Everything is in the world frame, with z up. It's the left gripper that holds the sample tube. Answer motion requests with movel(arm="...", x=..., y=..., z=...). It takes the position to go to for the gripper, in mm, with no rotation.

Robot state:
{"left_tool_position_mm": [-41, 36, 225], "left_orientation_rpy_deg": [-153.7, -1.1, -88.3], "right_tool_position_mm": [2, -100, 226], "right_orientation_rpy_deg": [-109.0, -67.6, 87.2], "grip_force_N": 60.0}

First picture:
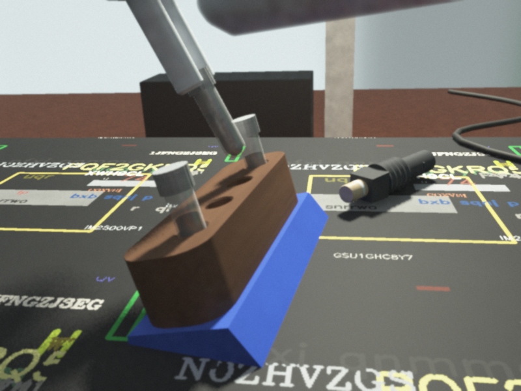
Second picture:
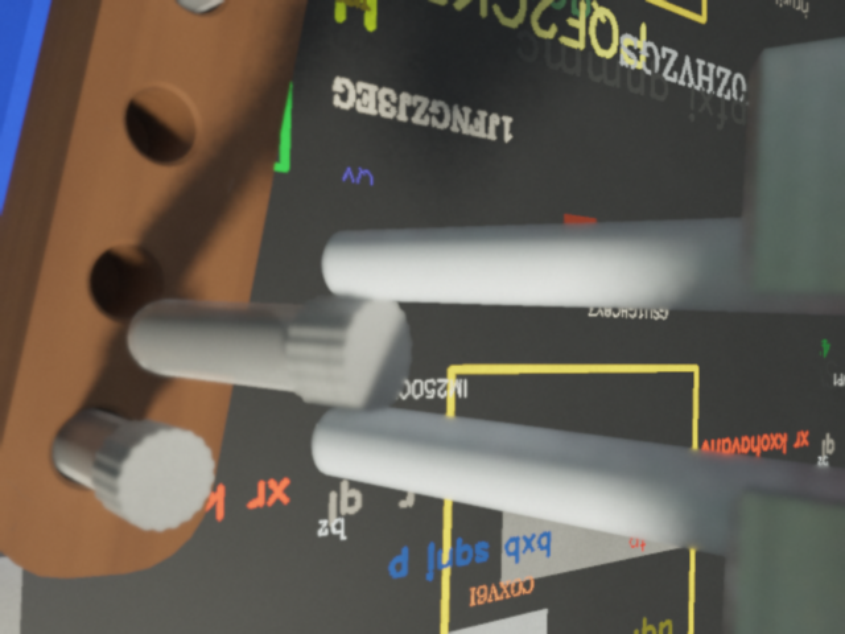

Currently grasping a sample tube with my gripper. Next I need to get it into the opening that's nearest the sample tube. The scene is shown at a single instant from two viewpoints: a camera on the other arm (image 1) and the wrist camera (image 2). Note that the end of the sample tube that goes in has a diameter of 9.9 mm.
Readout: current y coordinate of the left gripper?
36 mm
